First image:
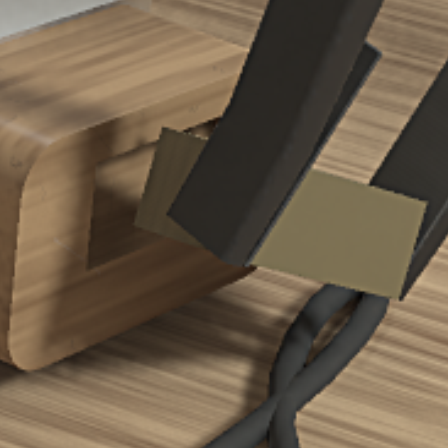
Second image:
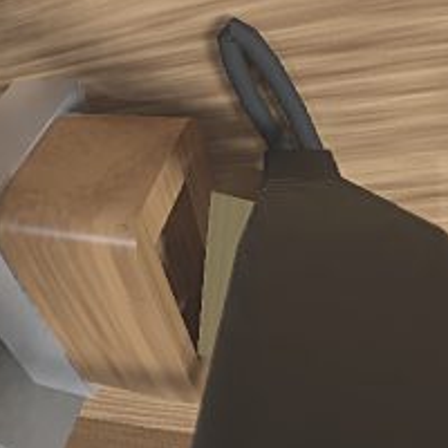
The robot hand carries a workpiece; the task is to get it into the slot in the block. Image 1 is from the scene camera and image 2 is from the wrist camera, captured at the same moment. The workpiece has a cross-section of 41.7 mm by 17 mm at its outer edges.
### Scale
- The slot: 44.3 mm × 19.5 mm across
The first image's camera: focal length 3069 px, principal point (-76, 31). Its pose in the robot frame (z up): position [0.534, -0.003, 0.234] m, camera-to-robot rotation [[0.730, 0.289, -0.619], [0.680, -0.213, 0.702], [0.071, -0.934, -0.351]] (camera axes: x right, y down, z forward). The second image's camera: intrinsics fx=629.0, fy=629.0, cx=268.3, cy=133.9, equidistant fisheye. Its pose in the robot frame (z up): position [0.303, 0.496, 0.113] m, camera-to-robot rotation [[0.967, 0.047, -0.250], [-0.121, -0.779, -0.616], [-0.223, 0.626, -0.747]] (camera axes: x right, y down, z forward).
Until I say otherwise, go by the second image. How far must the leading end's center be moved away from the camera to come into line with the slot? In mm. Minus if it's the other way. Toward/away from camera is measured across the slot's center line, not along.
+3.6
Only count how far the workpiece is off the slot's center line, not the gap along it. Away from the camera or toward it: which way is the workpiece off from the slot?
toward
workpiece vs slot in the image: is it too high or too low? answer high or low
high
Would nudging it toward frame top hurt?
Yes
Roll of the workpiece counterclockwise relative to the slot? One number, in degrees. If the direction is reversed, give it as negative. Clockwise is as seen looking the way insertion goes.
-23
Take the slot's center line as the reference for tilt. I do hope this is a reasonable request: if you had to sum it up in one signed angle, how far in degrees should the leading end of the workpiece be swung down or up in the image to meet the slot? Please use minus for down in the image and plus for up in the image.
-9°
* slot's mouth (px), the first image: (175, 184)
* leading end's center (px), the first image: (228, 196)
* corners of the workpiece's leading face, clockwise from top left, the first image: (162, 126), (318, 169), (290, 263), (133, 225)
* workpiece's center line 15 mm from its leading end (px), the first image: (294, 218)
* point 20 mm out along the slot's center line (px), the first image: (269, 223)
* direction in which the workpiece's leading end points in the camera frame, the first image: [-0.65, -0.19, 0.73]
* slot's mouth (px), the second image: (192, 277)
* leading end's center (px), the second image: (219, 262)
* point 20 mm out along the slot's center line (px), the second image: (275, 287)
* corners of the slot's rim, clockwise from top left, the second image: (184, 179), (220, 300), (199, 361), (154, 246)
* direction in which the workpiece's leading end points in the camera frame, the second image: [-0.94, -0.21, 0.27]
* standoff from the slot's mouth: 7.3 mm
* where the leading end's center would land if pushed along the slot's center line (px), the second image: (188, 258)
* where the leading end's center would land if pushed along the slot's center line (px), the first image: (194, 182)
